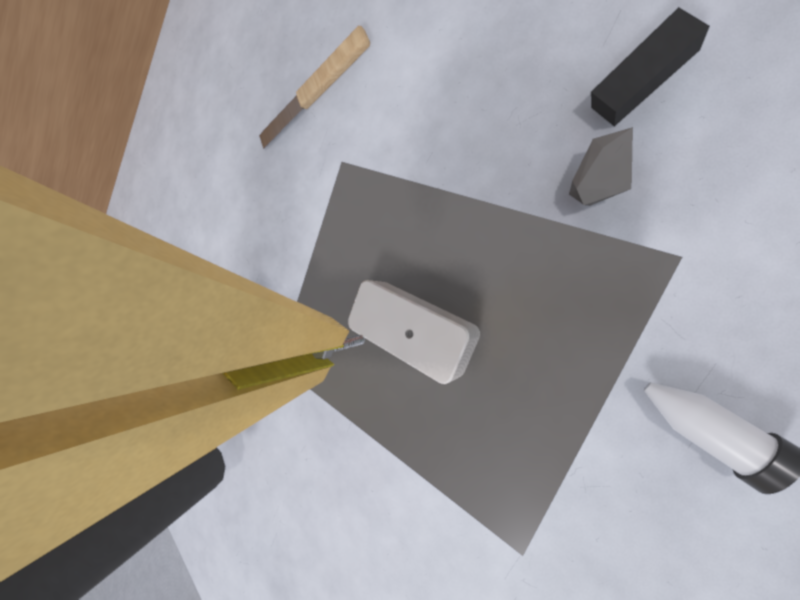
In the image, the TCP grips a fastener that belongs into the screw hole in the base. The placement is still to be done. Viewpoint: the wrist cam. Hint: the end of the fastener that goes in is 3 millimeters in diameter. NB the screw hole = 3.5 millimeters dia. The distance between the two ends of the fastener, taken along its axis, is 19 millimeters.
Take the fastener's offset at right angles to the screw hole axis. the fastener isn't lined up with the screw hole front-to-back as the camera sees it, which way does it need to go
forward, toward the camera
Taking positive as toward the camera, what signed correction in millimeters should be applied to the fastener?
+1.6 mm
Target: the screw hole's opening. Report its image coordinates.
(409, 334)
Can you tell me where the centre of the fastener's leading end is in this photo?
(360, 339)
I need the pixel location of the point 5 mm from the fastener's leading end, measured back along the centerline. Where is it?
(350, 341)
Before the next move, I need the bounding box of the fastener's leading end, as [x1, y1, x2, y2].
[356, 334, 365, 344]
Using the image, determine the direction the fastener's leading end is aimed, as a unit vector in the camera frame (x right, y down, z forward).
[0.46, -0.03, 0.89]
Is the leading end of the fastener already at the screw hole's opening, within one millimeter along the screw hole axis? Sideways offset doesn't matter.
no
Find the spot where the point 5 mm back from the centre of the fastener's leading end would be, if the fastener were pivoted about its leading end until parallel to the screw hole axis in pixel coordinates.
(350, 340)
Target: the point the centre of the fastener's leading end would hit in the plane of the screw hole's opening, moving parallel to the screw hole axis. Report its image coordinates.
(405, 333)
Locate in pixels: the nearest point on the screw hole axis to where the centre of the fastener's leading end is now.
(365, 340)
